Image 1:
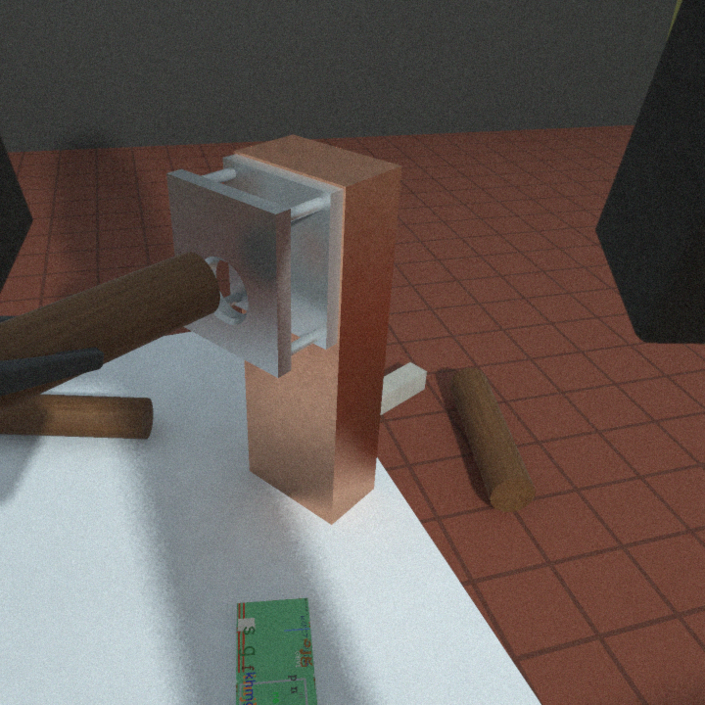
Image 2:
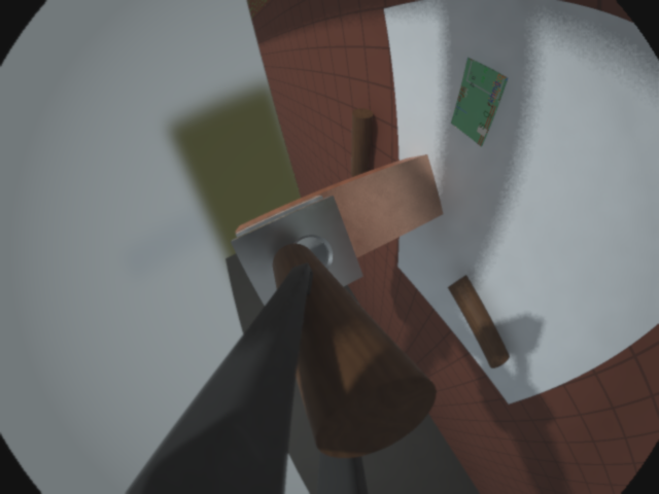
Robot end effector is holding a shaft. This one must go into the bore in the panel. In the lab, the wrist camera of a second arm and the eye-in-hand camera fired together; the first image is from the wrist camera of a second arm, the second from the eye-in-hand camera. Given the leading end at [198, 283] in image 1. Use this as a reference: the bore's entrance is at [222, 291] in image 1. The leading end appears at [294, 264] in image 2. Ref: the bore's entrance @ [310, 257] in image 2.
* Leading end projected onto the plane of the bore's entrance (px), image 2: [290, 257]
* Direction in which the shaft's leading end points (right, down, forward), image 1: [0.64, -0.40, 0.65]
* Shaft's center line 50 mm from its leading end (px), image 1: [83, 332]
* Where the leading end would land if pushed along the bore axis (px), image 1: [230, 269]
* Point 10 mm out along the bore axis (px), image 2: [314, 261]
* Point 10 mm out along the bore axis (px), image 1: [204, 299]
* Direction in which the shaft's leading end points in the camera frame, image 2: [-0.29, -0.23, 0.93]
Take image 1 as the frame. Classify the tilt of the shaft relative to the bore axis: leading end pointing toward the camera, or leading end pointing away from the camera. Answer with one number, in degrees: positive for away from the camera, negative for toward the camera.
0
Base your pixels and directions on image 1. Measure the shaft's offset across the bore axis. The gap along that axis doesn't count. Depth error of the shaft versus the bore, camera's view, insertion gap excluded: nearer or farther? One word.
nearer
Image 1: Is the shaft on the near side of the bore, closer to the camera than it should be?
Yes
